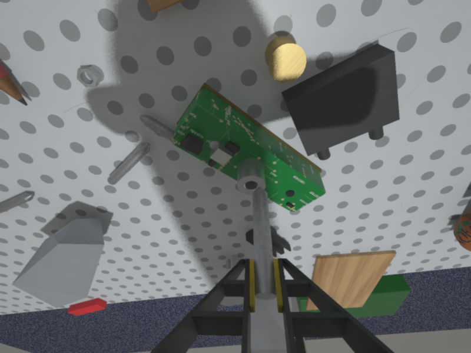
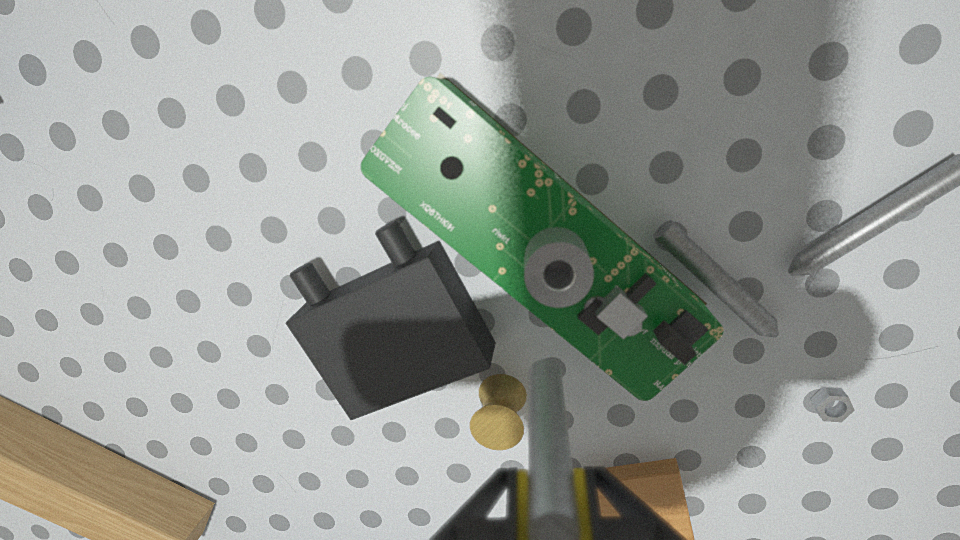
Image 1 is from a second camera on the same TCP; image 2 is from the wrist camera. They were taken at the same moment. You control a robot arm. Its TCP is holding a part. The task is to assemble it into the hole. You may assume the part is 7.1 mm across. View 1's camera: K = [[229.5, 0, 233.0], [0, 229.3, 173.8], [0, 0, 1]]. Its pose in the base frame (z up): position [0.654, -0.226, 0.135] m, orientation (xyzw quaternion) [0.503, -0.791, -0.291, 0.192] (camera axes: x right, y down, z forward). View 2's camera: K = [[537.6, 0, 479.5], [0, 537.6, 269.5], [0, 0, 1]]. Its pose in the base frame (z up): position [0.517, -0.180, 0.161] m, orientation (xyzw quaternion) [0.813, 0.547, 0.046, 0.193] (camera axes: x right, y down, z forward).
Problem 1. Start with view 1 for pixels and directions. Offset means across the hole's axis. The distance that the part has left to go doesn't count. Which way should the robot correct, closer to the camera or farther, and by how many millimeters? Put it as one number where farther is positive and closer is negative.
+15.8 mm

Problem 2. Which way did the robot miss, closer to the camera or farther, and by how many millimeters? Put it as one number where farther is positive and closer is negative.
-15.8 mm

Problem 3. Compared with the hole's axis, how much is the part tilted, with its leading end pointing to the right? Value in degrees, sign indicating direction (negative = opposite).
0

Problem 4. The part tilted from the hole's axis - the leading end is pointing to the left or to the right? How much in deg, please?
0 degrees

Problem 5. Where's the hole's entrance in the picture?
x=251, y=185

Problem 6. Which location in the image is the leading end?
x=259, y=187

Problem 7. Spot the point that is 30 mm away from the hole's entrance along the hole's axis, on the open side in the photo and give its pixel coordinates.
x=252, y=230

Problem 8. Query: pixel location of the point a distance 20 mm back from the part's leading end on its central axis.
x=261, y=222

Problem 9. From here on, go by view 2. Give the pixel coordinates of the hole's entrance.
x=558, y=275

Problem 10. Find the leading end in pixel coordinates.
x=544, y=364

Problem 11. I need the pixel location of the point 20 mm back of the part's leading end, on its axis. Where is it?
x=547, y=414

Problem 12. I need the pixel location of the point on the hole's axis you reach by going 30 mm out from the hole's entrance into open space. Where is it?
x=566, y=325

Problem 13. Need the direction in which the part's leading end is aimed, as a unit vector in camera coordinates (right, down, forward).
[0.09, -0.31, 0.95]

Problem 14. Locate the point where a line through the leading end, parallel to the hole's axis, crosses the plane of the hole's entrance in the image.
x=542, y=334

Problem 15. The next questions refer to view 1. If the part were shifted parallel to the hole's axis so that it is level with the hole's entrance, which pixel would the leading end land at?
x=258, y=165
